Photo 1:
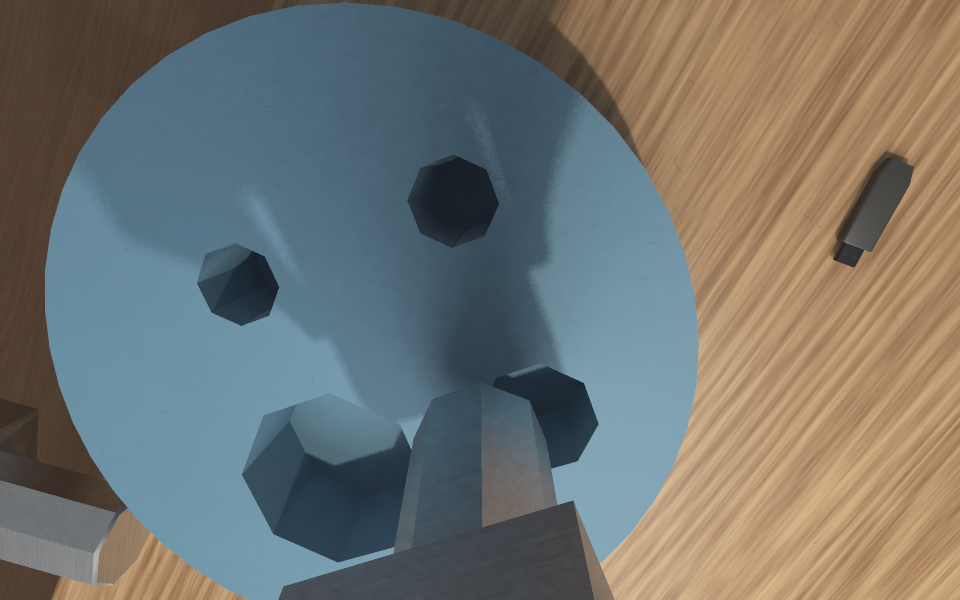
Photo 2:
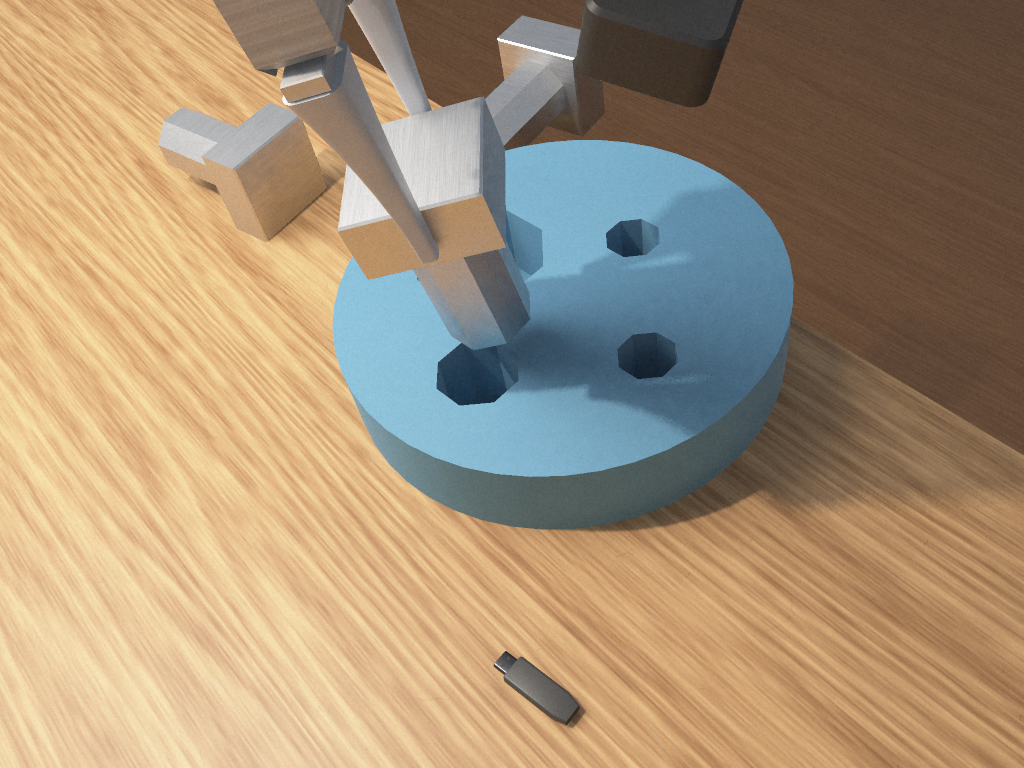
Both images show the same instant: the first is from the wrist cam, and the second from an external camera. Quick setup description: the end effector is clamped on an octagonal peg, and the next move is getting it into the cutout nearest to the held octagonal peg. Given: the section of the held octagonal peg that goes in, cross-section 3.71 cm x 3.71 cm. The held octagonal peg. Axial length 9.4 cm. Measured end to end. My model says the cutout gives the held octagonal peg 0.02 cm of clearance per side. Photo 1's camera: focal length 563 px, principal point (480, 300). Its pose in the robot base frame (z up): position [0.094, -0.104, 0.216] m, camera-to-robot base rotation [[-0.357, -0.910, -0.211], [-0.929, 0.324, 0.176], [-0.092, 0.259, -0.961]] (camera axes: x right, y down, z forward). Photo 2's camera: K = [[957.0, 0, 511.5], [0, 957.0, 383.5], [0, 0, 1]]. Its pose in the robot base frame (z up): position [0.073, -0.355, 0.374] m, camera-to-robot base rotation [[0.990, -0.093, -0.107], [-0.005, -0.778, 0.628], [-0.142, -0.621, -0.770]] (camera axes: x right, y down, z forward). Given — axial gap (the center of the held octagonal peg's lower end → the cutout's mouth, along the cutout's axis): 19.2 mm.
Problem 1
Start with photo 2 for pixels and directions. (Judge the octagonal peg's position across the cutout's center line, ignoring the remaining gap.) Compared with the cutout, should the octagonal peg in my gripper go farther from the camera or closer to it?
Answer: It should go closer to the camera.

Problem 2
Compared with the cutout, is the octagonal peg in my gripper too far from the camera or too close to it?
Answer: It's too far from the camera.

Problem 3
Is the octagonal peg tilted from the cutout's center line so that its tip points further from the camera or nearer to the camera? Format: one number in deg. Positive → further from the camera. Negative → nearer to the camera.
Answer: 0

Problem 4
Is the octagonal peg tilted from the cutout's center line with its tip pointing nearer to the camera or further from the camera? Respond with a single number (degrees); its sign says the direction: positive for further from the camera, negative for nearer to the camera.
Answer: 0

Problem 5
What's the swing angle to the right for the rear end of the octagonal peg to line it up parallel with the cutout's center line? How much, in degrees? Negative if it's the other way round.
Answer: +10

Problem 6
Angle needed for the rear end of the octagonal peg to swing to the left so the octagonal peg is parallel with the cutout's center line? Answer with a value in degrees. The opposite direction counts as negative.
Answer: -10
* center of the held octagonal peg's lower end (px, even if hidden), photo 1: (479, 437)
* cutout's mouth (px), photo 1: (537, 420)
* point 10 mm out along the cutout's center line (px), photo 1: (537, 434)
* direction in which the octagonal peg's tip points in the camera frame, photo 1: [0.00, -0.39, 0.92]
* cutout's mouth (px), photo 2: (477, 371)
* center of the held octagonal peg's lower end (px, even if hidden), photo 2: (491, 316)
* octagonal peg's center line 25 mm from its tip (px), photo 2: (472, 280)
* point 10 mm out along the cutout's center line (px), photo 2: (473, 357)
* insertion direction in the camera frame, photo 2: [0.14, 0.62, 0.77]
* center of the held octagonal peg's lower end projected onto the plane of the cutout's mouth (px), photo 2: (497, 344)
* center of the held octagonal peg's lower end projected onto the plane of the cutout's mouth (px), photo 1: (485, 409)
